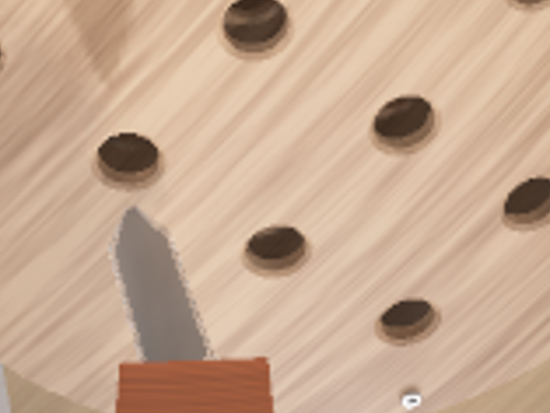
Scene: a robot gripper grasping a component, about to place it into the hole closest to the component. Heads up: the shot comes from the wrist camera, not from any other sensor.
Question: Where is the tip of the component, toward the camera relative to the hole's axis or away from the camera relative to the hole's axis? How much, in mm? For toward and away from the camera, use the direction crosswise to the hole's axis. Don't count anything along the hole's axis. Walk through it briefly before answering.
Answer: Tip at (129, 210), hole at (127, 161)
Gap along the axis ≈ 11.7 mm
Pushed straight in, it lands at (132, 172)
Its miss has a component of 10.2 px away from the camera
Scale that way ≈ 4.71 px/mm
Offset = 10.2 / 4.71 = 2.2 mm
So: away, 2.2 mm
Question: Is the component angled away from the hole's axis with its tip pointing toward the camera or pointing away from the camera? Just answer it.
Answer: toward
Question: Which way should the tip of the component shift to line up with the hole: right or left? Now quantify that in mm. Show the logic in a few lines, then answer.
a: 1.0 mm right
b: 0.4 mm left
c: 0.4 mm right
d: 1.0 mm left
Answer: Tip at (129, 210), hole at (127, 161)
Gap along the axis ≈ 11.7 mm
Pushed straight in, it lands at (132, 172)
Its miss has a component of 6.0 px right
Scale that way ≈ 5.93 px/mm
Offset = 6.0 / 5.93 = 1.0 mm
So: d
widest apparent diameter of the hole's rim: 64 px
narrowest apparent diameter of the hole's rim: 51 px
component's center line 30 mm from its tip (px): (171, 342)
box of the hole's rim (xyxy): [95, 135, 159, 187]
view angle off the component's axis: 43°
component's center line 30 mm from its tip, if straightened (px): (120, 328)
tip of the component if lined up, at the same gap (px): (124, 199)
